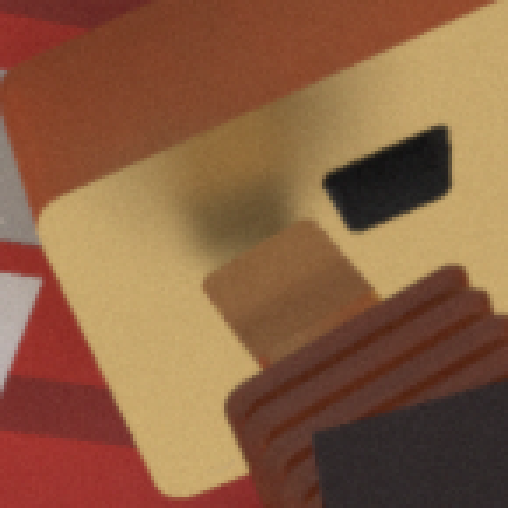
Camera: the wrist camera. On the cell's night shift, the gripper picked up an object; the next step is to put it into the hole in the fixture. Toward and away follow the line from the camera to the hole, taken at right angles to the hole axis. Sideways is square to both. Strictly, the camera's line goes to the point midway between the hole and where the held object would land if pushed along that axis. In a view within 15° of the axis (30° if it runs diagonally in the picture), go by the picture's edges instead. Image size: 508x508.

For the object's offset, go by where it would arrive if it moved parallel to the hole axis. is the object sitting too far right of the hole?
no
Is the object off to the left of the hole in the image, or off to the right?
It's off to the left.
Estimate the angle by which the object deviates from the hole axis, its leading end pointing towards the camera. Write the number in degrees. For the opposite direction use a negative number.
+6
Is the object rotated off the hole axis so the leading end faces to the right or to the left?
Left
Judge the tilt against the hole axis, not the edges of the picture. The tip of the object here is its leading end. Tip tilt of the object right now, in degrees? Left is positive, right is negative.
+10°
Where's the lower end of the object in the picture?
[264, 274]
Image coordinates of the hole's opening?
[392, 182]
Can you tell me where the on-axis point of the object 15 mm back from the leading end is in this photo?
[337, 365]
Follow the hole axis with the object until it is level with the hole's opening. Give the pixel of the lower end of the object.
[252, 247]
